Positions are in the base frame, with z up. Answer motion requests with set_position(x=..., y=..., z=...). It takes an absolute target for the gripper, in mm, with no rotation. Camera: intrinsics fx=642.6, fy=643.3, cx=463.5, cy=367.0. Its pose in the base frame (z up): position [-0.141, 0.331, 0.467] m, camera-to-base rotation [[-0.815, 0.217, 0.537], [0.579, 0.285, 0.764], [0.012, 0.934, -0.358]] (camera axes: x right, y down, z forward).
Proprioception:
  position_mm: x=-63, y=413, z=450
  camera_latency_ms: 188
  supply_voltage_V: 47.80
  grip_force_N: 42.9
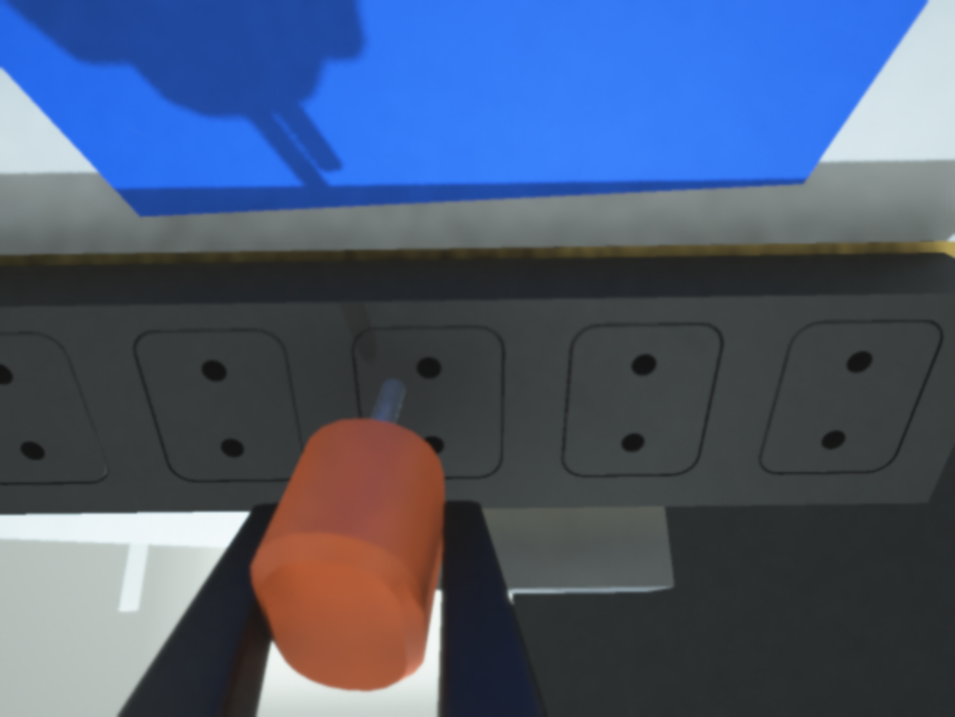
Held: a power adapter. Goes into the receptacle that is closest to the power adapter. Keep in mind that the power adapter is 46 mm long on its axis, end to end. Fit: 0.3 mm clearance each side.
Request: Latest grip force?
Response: 42.9 N
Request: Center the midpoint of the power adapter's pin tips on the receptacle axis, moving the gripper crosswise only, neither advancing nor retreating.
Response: set_position(x=-68, y=416, z=450)
